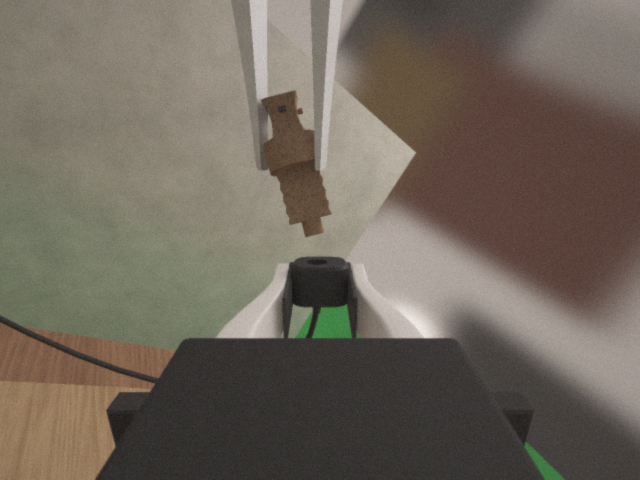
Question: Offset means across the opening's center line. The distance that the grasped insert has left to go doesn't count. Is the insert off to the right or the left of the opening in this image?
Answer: The left
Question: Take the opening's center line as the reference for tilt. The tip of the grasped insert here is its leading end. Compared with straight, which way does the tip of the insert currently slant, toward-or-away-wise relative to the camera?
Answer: Toward the camera
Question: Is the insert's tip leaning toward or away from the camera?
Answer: It's leaning toward the camera.
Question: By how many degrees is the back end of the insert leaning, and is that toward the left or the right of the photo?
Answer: 14°, toward the left.
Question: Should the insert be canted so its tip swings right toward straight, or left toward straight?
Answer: Left
